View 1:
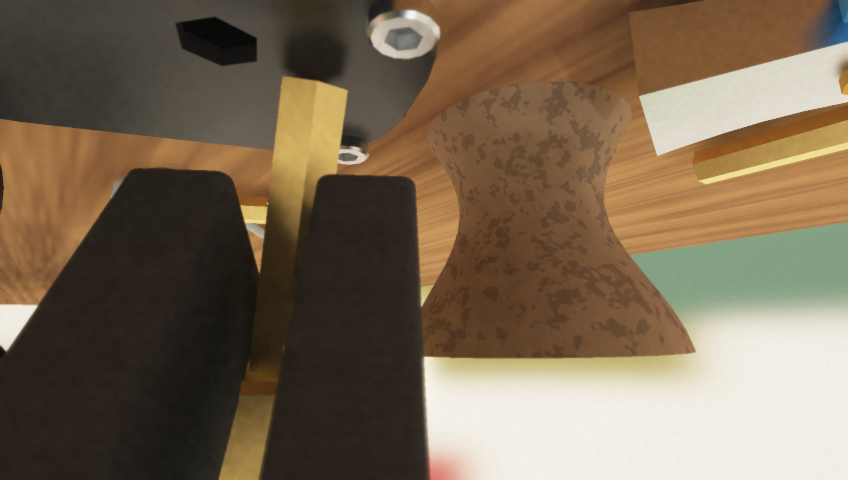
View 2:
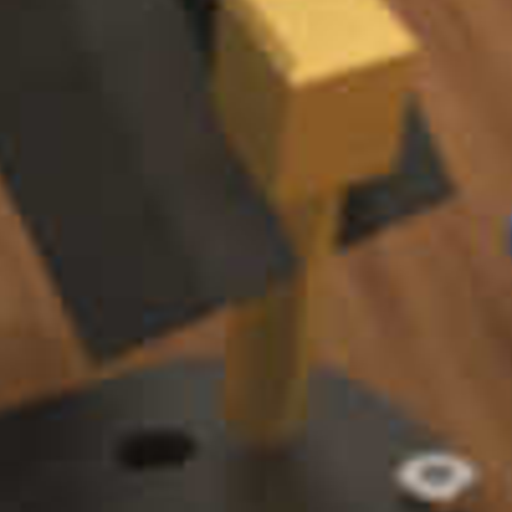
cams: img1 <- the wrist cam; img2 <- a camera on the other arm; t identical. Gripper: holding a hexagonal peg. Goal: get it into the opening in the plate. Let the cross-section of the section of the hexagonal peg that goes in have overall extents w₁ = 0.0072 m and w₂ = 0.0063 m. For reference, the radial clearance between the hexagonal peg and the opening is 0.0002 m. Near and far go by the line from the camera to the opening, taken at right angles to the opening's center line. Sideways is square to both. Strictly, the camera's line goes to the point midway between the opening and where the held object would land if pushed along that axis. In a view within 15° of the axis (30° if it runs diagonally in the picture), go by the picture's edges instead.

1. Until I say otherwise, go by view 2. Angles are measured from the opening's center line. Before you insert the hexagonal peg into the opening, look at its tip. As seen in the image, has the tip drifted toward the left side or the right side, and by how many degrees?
The left side, 7.1 degrees
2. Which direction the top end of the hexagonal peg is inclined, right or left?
It is inclined to the right.
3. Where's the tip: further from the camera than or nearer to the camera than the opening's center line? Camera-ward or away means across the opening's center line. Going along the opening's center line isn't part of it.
further
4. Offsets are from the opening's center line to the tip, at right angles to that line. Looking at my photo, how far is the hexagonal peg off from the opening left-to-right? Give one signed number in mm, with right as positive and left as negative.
+9 mm
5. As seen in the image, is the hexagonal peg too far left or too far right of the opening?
Too far right
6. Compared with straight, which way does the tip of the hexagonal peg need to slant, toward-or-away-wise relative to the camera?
Toward the camera
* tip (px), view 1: (314, 85)
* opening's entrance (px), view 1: (218, 43)
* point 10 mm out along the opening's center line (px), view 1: (210, 145)
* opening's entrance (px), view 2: (155, 449)
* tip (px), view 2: (261, 413)
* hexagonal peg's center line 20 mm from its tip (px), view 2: (285, 246)
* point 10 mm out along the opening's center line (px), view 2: (146, 340)
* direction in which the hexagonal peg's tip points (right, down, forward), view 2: [-0.16, 0.60, 0.78]
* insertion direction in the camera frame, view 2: [0.00, 0.85, 0.53]
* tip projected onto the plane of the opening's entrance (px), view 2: (262, 429)
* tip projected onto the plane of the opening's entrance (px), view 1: (314, 71)
